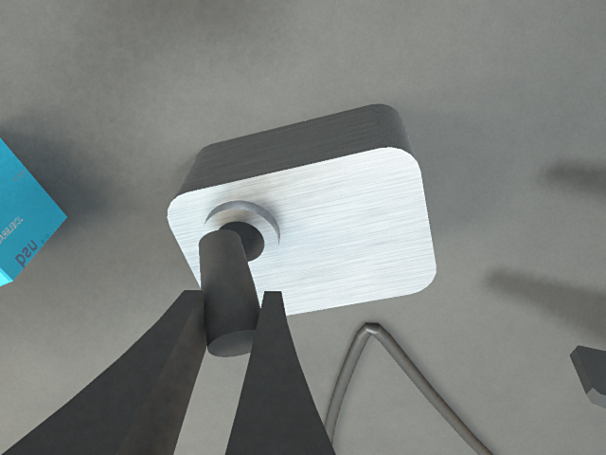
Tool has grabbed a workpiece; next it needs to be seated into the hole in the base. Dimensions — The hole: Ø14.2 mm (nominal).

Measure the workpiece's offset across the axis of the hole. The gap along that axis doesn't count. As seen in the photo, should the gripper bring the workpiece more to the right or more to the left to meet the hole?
It should bring it more to the right.
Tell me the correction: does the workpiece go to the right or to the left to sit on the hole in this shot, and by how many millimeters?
To the right, 5.3 millimeters
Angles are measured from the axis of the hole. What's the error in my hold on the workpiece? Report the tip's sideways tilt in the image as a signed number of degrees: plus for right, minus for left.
-22°
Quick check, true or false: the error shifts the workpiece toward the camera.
True
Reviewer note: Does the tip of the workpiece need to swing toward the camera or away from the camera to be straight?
The tip needs to swing 16° away from the camera.
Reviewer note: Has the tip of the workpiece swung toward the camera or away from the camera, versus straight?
The tip has swung 16° toward the camera.
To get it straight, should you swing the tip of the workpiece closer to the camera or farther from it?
farther
